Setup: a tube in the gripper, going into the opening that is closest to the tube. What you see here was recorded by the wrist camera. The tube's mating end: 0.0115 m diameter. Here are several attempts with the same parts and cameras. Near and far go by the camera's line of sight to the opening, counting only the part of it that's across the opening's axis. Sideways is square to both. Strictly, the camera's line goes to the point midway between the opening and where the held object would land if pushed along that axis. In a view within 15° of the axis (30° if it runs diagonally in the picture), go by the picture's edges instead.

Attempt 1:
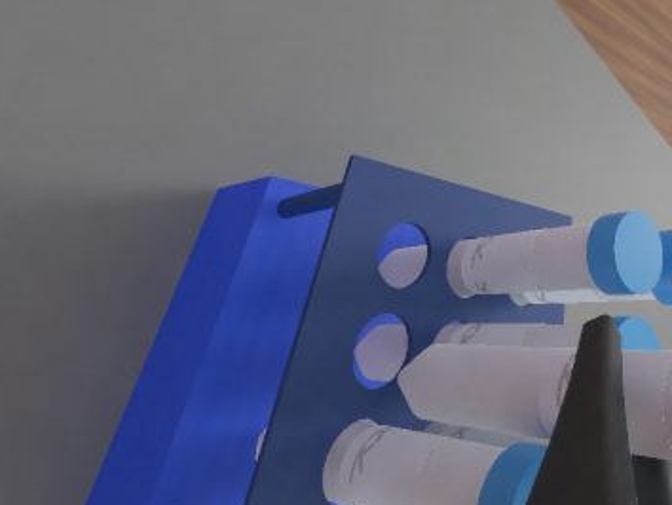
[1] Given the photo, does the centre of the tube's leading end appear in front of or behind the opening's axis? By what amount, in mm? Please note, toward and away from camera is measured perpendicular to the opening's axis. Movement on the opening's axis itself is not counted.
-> Behind, 4 mm

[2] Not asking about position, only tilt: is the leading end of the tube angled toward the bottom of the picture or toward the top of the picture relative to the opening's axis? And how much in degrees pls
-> 0 deg

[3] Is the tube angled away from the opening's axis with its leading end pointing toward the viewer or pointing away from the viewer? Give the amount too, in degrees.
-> 0 deg
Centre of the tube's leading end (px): (404, 377)
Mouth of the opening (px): (383, 350)
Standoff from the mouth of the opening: 3 mm

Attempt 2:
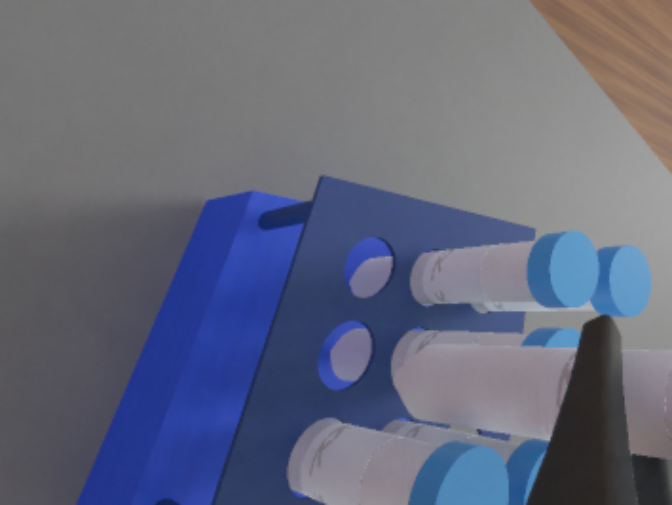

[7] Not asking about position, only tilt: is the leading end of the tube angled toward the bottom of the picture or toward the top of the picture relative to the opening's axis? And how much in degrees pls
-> Down, 1 deg

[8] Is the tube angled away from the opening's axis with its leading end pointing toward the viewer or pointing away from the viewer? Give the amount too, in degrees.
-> Toward, 2 deg
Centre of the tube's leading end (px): (399, 378)
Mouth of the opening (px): (347, 354)
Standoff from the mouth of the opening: 22 mm

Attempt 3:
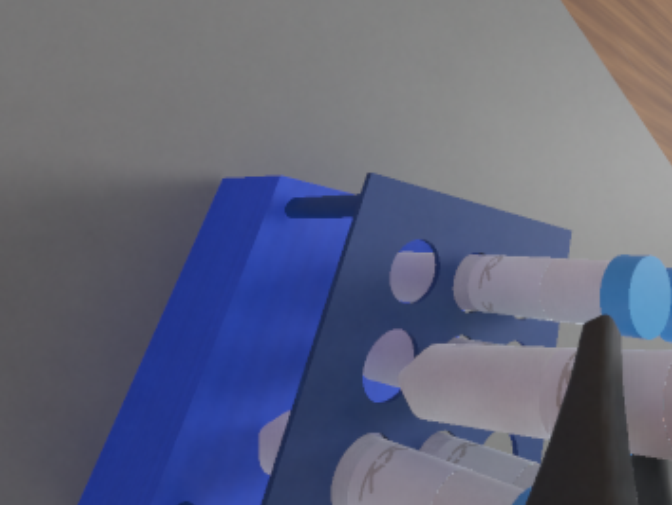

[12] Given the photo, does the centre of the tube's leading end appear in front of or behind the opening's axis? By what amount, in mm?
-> In front, 1 mm

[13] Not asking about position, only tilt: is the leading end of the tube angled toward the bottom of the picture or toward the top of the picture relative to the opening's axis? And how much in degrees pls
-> Down, 4 deg

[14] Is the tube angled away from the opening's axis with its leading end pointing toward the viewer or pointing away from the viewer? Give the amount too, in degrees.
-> Away, 5 deg
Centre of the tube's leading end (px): (404, 377)
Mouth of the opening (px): (391, 365)
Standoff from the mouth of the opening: 7 mm

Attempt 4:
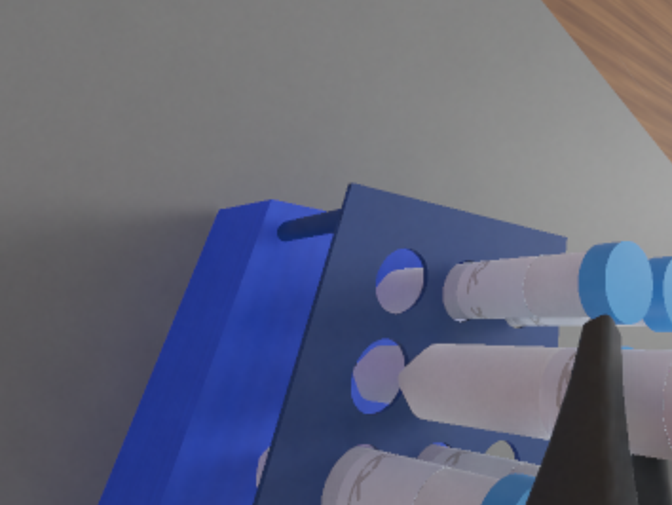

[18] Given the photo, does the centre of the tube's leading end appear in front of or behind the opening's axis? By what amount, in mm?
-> 0 mm

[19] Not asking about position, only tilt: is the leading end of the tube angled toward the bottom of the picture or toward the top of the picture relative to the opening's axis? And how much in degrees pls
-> 0 deg

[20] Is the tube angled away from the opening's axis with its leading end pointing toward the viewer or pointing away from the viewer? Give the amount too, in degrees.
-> 0 deg
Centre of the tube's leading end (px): (404, 377)
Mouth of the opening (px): (381, 375)
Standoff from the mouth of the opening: 9 mm

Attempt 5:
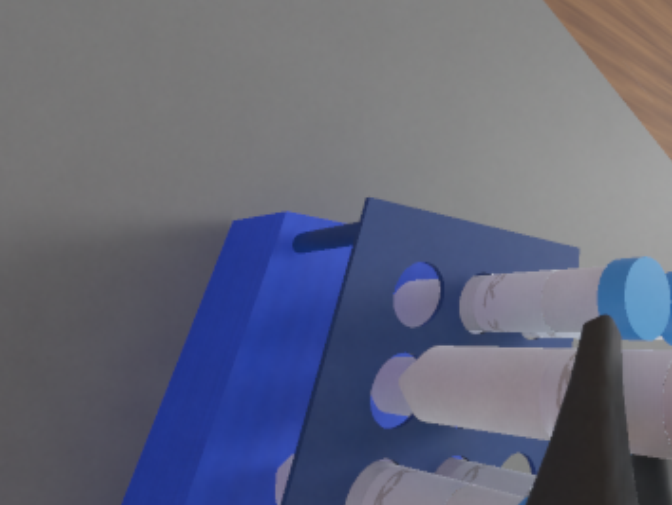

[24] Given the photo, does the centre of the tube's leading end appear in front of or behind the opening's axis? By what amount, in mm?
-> In front, 4 mm

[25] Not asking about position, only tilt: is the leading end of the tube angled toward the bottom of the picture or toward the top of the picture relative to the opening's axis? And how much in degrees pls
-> 0 deg

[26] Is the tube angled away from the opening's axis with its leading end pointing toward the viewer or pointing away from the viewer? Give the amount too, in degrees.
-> 0 deg
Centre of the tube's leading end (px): (405, 380)
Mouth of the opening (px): (399, 389)
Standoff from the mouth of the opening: 8 mm

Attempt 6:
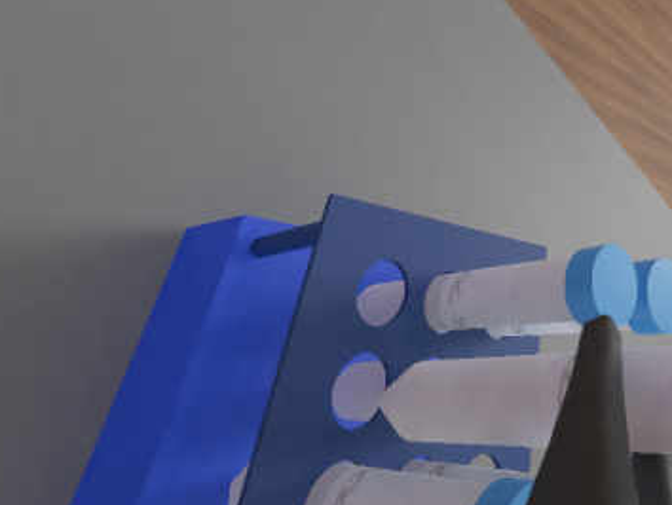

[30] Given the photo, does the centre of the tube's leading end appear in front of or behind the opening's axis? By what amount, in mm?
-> In front, 1 mm

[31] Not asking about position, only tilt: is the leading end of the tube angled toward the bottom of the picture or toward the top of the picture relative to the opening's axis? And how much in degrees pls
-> Down, 1 deg

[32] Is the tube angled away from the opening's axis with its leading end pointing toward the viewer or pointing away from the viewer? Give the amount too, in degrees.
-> Toward, 1 deg
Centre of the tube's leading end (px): (385, 400)
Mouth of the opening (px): (362, 389)
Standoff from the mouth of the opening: 11 mm
